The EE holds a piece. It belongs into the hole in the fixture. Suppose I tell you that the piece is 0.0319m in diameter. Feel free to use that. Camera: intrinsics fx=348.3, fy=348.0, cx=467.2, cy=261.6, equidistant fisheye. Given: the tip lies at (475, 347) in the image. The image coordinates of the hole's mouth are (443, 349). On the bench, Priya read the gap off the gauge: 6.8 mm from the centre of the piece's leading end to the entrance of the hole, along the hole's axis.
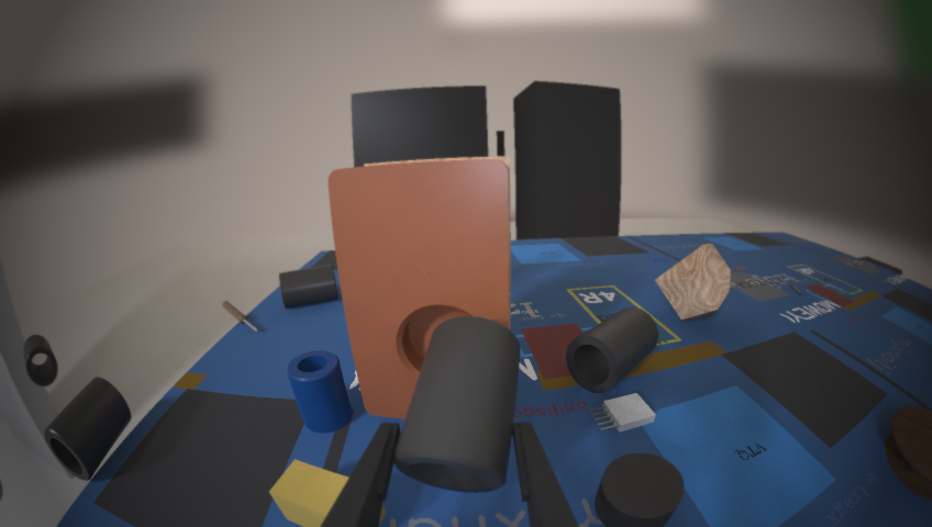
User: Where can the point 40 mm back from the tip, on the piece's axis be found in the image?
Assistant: (453, 451)

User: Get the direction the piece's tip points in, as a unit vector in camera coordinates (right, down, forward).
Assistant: [0.17, -0.60, 0.78]

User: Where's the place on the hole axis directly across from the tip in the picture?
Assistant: (439, 358)

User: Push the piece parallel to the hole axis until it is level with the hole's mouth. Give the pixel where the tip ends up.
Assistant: (477, 338)

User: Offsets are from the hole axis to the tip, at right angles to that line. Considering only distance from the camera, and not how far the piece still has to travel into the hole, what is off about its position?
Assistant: It is too close to the camera

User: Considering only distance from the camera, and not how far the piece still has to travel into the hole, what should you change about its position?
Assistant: Move it farther from the camera

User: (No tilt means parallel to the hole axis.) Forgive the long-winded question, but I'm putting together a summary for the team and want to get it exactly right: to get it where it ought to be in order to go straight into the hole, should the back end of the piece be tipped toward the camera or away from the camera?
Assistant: Toward

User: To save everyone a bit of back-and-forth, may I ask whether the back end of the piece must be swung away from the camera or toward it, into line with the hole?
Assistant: Toward
